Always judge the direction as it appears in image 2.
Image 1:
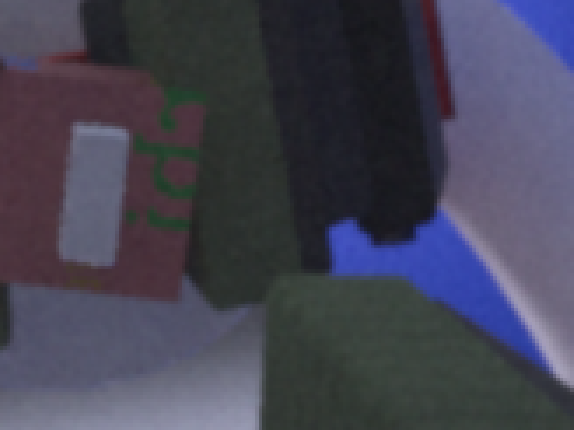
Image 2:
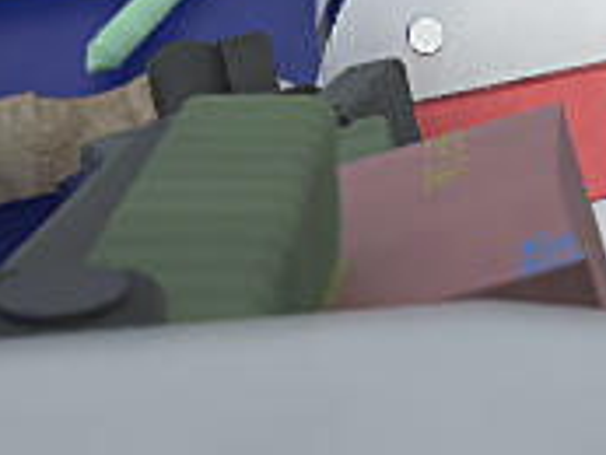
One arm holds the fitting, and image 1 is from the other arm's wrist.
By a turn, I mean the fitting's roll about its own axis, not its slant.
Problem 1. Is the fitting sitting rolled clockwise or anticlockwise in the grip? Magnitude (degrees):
anticlockwise, 17°
